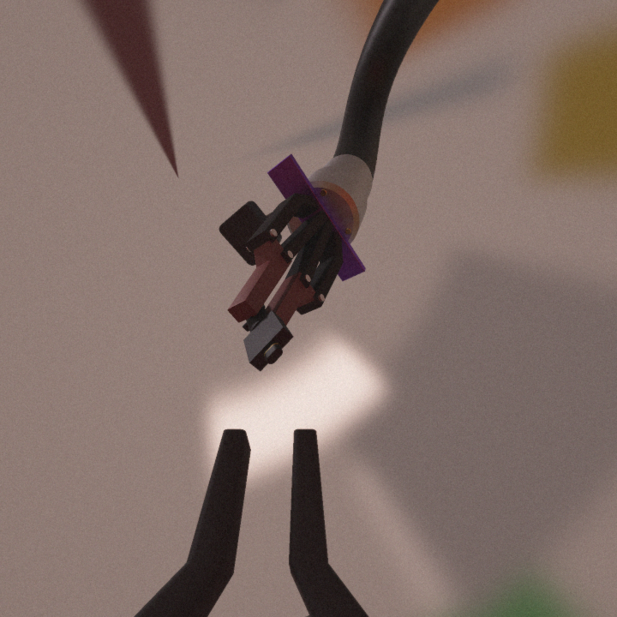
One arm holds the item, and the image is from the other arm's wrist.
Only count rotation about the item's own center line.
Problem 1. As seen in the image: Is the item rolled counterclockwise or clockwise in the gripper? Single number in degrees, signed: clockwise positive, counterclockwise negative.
-8
